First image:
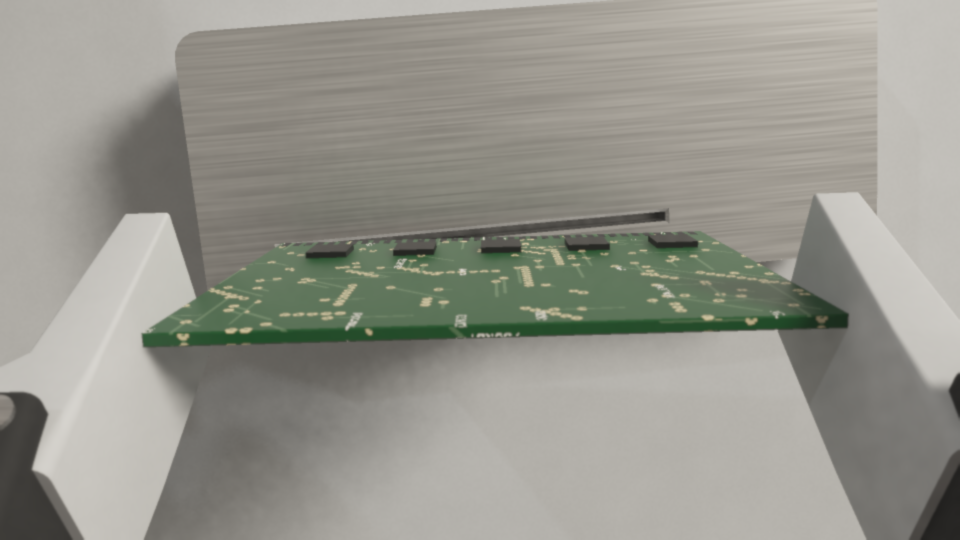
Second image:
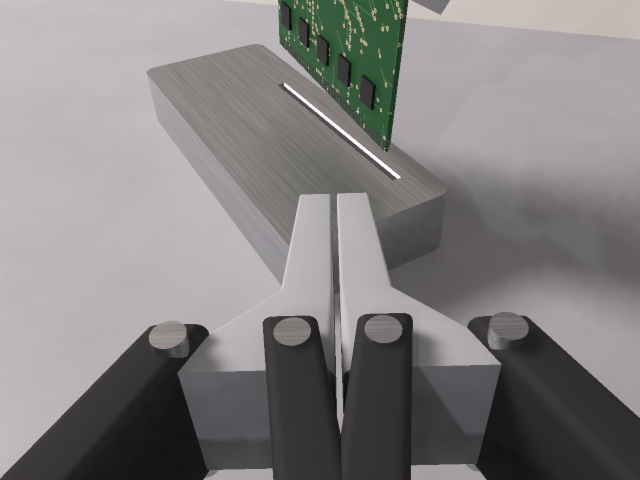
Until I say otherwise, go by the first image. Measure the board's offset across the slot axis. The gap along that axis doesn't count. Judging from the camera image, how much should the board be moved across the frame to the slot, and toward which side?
1.8 mm toward the left
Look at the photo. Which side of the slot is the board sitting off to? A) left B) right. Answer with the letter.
B
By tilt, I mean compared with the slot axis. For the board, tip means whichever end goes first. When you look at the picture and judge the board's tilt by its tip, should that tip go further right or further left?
The tip should go further left.
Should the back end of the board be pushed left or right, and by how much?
Right, 5.2°
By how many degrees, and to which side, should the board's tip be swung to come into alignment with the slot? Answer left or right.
5.2 degrees, left
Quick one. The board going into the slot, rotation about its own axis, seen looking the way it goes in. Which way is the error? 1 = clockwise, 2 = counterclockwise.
1
